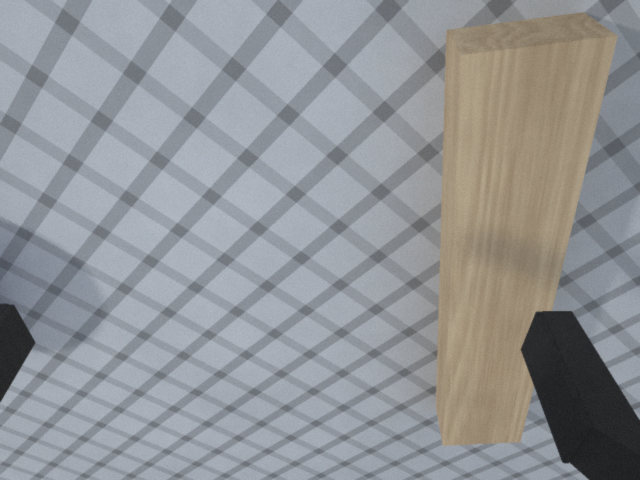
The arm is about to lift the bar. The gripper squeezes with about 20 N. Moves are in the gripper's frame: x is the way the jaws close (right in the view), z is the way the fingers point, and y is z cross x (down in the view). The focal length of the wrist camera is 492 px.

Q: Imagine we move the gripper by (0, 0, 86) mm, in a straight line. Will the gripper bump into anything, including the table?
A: Yes.

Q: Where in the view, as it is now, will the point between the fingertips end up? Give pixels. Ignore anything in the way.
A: (298, 126)

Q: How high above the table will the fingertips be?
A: 12 mm

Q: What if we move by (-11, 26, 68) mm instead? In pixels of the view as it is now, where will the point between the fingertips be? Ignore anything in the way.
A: (265, 222)
